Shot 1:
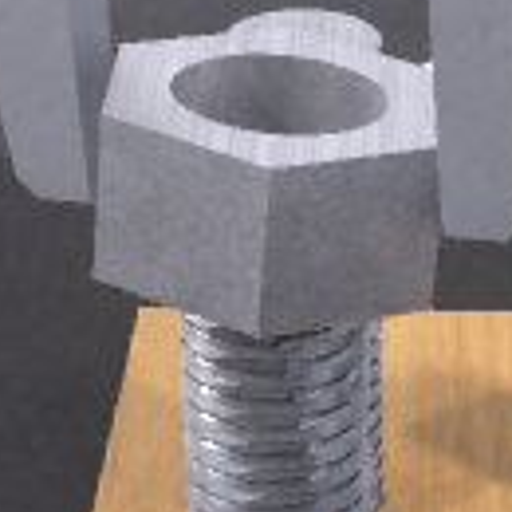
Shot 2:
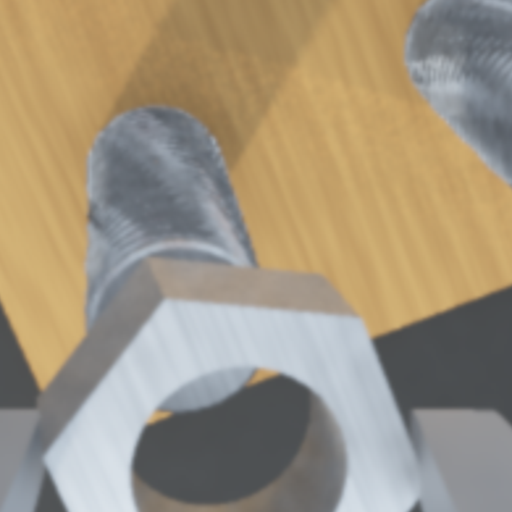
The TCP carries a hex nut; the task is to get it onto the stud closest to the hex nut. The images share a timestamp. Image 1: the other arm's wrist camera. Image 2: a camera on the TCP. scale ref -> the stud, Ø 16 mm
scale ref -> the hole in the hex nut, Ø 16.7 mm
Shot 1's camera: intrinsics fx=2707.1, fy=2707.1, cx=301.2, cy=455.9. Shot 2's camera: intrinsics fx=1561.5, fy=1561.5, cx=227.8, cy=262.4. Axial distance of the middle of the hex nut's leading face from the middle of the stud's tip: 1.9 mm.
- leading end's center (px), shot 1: [266, 256]
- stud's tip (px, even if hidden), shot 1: [272, 237]
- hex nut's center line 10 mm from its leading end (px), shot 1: [276, 137]
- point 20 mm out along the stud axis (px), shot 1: [266, 3]
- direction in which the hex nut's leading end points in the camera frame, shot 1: [-0.08, 0.87, 0.48]
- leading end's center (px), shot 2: [213, 412]
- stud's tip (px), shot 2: [180, 330]
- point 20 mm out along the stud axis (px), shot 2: [195, 428]
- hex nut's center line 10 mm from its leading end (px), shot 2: [232, 455]
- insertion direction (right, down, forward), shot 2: [-0.08, -0.31, 0.95]
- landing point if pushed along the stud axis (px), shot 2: [211, 403]
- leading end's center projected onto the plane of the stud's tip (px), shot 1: [267, 278]
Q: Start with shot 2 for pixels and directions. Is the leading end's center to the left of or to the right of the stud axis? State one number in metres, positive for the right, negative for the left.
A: 0.0015
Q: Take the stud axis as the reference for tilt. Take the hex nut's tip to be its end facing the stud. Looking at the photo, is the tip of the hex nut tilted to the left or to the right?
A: To the left.
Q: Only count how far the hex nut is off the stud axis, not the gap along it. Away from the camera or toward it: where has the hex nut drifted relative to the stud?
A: Away from it
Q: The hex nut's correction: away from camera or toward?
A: Toward the camera.
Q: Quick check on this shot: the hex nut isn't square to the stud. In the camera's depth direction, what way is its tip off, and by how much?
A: Away from the camera, 3.4°
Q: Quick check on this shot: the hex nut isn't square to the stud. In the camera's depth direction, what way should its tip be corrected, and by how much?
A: Toward the camera, 3.4°
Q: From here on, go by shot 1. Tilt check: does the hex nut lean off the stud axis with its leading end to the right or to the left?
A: left
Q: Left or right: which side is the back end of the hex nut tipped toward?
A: Right
